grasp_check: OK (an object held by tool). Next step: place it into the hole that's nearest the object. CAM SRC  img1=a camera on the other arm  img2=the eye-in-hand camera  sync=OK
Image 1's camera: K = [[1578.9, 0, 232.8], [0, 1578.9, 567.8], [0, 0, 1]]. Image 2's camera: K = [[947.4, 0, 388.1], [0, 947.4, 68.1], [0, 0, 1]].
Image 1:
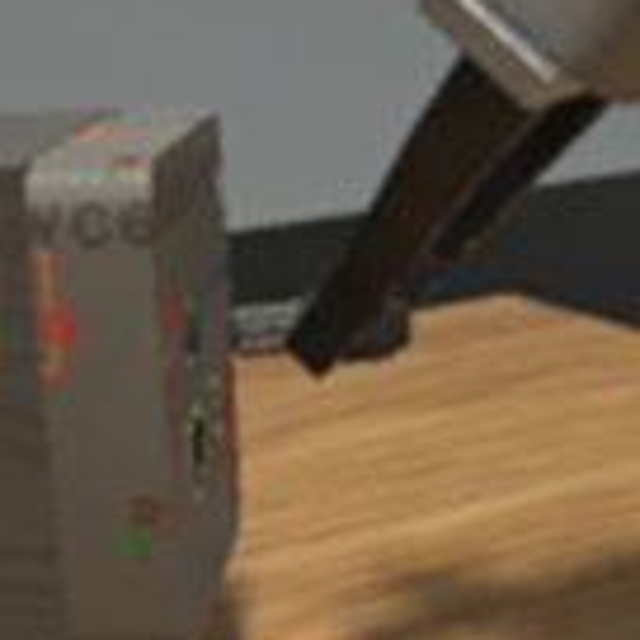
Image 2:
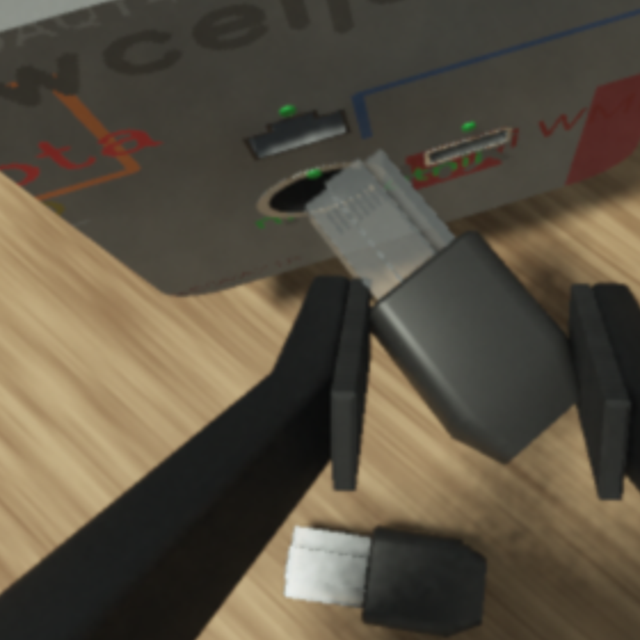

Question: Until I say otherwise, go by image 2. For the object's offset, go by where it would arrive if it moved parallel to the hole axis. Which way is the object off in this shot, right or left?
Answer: It's off to the right.

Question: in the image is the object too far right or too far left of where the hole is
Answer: too far right

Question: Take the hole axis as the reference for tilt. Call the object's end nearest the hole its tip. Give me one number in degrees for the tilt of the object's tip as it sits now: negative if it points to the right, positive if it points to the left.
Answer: +21.7°

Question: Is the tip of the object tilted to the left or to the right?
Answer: The tip is tilted to the left.

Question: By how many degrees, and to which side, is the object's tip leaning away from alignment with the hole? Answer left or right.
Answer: 21.7 degrees, left
